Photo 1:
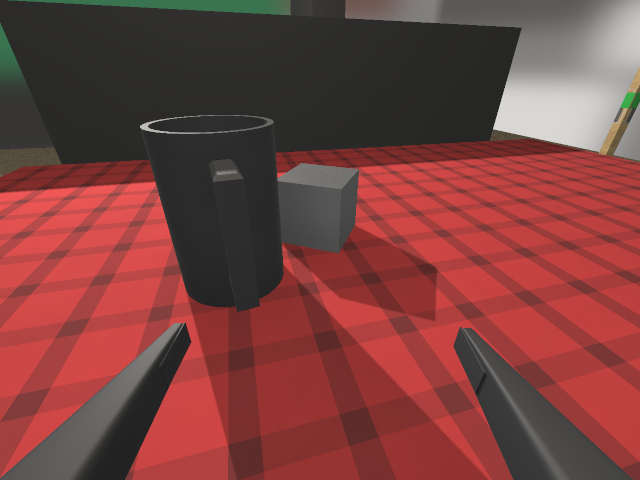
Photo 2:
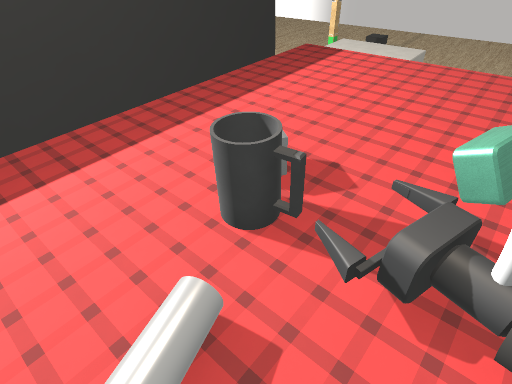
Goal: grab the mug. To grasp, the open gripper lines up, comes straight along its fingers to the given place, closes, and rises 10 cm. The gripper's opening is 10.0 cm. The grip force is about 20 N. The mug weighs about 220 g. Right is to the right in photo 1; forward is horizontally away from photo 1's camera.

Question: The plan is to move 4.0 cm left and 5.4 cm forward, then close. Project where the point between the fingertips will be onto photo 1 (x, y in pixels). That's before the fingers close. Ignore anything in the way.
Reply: (246, 255)

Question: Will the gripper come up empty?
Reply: No.

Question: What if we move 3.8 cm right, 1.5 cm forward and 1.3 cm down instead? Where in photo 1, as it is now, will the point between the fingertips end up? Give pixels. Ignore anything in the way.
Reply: (406, 329)

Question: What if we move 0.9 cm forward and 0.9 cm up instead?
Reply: (322, 298)

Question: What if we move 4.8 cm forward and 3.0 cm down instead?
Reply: (320, 307)
